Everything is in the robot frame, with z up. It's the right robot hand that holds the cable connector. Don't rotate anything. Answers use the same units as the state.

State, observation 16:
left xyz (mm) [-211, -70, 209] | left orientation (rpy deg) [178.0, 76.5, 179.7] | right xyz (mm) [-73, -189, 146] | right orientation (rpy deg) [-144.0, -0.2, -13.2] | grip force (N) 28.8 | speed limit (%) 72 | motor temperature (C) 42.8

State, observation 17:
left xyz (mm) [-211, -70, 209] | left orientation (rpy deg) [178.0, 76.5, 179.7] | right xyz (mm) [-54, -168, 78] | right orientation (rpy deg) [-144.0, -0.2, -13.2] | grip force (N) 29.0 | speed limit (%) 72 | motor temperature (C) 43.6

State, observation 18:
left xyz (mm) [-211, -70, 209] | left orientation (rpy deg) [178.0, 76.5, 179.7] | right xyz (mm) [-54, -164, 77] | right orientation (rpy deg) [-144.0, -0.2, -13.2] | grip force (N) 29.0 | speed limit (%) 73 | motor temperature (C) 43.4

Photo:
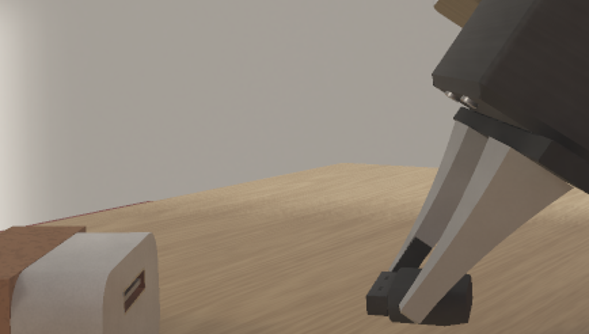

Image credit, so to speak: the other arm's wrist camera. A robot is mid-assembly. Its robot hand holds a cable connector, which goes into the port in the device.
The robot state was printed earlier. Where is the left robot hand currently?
[-211, -70, 209]
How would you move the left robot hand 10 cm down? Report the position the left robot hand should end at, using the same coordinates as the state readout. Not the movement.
[-211, -70, 109]
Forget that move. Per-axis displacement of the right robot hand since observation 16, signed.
[19, 25, -69]
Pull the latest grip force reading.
29.0 N
